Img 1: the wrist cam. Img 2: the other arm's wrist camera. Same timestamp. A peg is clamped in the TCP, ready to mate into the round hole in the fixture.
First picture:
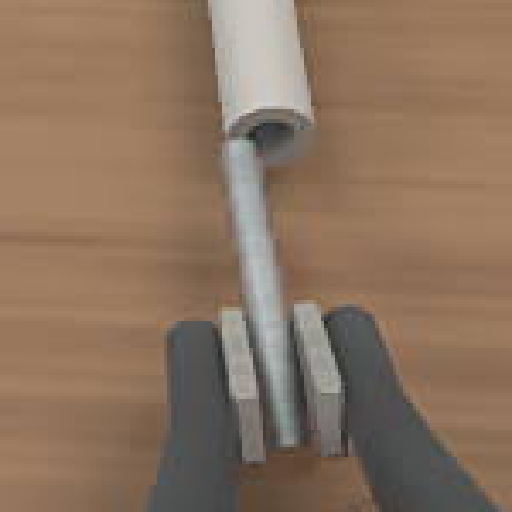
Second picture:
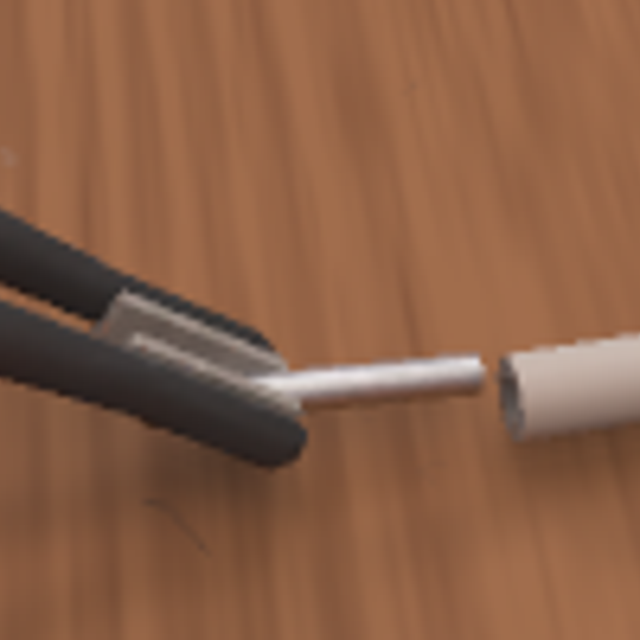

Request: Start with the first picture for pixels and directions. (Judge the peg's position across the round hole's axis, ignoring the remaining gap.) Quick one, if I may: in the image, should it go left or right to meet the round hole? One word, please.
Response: right
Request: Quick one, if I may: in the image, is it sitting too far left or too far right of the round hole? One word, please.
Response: left
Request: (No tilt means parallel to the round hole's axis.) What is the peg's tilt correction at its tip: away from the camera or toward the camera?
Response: The tip needs 5° toward the camera.
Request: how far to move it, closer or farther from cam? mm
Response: farther, 1.1 mm
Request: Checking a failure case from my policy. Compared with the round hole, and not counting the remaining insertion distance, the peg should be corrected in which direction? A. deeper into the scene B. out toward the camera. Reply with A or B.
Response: A
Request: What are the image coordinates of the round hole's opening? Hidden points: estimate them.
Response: (271, 138)
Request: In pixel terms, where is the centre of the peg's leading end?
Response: (238, 155)
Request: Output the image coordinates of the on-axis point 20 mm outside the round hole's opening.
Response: (298, 322)
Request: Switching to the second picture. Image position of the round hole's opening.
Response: (510, 398)
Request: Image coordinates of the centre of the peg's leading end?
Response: (476, 374)
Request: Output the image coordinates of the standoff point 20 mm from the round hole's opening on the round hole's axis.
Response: (308, 430)
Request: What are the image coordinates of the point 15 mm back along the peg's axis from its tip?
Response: (328, 388)
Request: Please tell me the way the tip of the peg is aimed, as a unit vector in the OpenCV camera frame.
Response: [0.94, -0.11, 0.31]
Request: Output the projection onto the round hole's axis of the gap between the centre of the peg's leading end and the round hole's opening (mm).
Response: 2.5 mm
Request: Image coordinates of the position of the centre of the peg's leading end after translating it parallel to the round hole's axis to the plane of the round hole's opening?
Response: (501, 370)
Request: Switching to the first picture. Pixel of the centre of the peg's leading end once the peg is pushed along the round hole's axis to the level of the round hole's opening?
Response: (236, 134)
